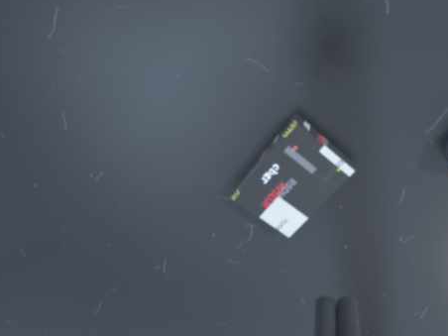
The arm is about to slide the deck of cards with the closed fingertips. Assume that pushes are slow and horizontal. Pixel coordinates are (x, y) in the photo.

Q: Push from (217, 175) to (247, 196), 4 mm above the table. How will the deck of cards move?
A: It slides, and turns counterclockwise by about 15° (seen from above).
